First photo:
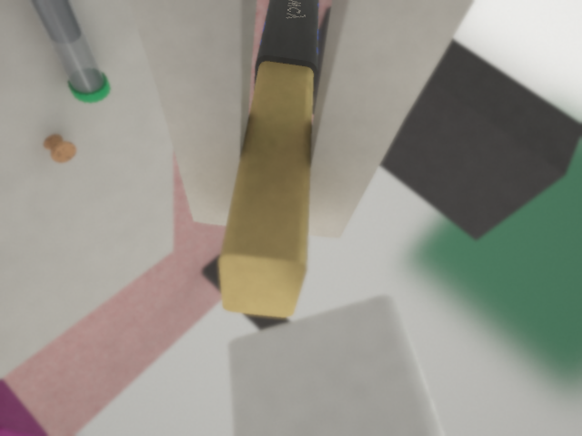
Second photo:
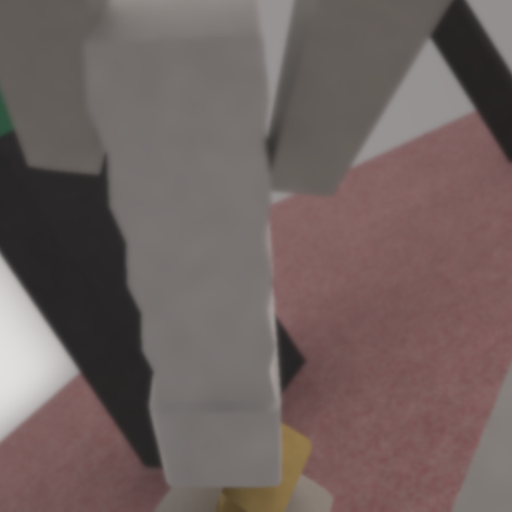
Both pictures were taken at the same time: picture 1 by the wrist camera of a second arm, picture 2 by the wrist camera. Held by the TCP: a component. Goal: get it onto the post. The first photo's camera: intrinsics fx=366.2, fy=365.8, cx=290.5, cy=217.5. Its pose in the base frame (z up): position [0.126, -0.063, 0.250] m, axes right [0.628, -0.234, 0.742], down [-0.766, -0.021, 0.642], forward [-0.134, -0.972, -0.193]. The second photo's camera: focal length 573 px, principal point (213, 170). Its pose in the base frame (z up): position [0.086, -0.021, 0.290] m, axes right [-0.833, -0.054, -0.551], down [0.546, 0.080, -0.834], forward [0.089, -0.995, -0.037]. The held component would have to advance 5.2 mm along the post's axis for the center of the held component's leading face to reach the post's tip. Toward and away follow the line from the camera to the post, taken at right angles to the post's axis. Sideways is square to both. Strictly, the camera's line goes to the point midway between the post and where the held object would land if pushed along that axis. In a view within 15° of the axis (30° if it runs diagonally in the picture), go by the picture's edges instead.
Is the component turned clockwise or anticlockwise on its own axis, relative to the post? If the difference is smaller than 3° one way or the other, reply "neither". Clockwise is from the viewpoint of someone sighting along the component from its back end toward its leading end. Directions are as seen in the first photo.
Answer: Anticlockwise

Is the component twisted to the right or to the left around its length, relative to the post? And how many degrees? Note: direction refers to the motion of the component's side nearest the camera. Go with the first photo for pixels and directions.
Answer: 28° left

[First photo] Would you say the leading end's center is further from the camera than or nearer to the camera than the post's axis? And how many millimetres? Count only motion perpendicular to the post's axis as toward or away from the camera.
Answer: 1.6 mm further

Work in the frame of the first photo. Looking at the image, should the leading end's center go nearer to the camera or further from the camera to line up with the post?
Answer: Nearer

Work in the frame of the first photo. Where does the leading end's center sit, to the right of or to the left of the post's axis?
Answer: Right

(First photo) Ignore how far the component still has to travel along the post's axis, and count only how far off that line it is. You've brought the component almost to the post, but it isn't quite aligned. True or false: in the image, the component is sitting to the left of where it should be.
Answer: False

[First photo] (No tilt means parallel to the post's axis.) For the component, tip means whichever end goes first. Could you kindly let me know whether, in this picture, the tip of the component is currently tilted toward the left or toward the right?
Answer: The tip is tilted toward the left.

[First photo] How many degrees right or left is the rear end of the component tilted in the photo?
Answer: 13° right.

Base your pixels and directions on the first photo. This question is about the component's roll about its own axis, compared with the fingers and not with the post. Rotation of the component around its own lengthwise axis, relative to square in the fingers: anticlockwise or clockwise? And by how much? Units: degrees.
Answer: 1° clockwise

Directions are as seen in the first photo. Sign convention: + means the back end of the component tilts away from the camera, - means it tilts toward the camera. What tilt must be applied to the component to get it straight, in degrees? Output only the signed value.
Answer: -2

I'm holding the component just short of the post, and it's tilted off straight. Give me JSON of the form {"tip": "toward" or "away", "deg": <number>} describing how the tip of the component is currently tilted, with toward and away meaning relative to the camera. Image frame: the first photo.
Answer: {"tip": "toward", "deg": 2}
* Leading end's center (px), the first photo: (333, 343)
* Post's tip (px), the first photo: (260, 290)
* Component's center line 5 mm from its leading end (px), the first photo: (344, 392)
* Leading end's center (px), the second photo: (225, 416)
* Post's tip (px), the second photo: (268, 466)
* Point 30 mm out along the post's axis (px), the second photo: (313, 364)
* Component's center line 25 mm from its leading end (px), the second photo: (212, 302)
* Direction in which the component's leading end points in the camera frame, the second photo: [0.07, 0.82, 0.57]
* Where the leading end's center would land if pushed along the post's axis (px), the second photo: (220, 431)
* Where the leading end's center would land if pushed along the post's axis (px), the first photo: (332, 300)

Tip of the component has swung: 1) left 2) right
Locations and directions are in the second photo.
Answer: 2

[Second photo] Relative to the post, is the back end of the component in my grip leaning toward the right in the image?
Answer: No

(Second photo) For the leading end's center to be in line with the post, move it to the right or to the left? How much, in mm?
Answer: 8.6 mm right

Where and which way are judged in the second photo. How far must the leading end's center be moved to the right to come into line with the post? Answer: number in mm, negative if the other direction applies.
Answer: 8.6
